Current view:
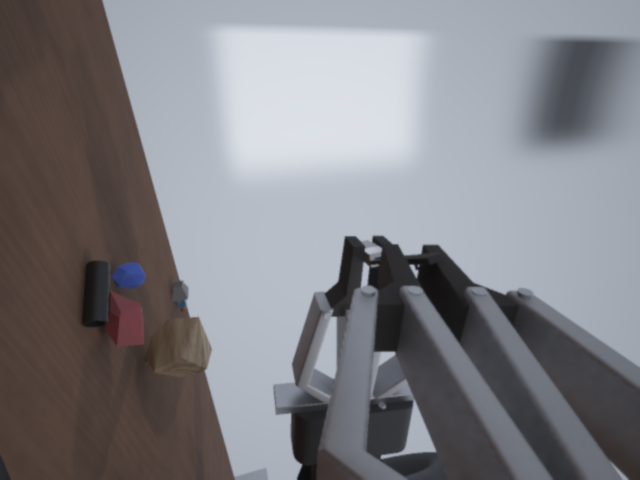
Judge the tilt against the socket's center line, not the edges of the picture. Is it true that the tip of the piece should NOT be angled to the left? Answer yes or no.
yes
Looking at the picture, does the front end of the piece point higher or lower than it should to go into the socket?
lower
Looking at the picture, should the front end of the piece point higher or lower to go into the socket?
higher
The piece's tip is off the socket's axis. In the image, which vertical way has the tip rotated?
Down
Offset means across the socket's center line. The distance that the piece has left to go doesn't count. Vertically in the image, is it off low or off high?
High
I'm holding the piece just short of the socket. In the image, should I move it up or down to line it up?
down
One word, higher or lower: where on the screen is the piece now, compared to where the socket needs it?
higher
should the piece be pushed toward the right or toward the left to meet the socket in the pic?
toward the right
